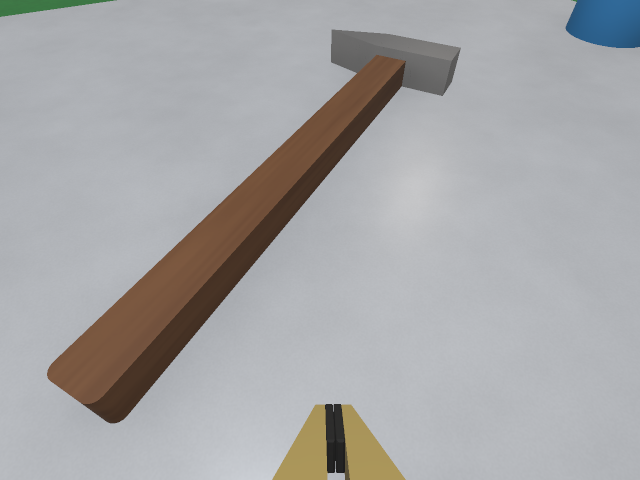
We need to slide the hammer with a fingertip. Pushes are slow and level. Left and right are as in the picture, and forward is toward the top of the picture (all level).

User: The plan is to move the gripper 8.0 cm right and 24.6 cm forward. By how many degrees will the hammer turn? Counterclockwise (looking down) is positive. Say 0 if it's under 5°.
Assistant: 49
